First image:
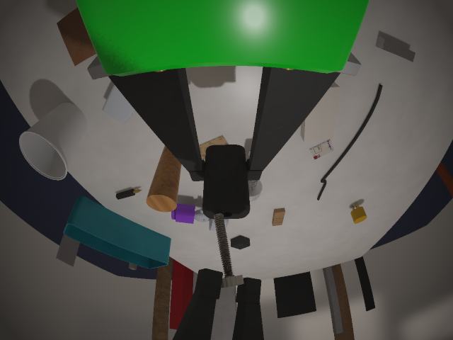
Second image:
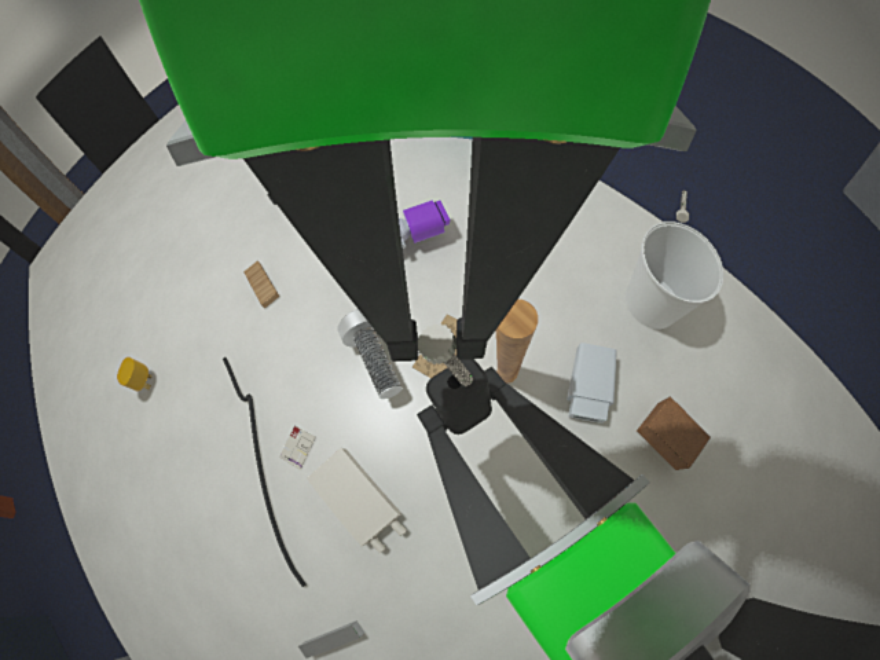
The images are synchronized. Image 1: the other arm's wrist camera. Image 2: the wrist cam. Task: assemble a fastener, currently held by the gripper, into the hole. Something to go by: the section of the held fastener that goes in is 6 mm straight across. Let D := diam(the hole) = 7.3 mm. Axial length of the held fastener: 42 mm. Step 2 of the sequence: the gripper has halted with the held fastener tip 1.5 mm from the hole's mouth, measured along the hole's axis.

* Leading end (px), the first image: (218, 215)
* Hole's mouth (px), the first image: (226, 214)
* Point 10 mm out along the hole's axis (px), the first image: (226, 230)
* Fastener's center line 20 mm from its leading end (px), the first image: (224, 247)
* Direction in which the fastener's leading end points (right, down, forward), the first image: [-0.17, -0.84, 0.51]
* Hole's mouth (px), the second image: (454, 381)
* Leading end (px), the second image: (466, 379)
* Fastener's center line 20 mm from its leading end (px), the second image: (453, 363)
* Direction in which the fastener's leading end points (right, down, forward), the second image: [0.34, 0.45, 0.82]
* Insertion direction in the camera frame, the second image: [0.17, 0.48, 0.86]
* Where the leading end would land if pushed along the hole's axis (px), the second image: (467, 381)
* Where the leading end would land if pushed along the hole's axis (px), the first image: (218, 212)
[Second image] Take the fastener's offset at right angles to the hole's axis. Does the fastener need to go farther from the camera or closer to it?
Farther from the camera, by 1.7 mm.
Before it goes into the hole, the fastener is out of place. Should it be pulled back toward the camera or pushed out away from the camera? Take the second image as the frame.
Pushed out
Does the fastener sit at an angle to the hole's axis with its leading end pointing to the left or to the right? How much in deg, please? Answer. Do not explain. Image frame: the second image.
Right, 10 degrees
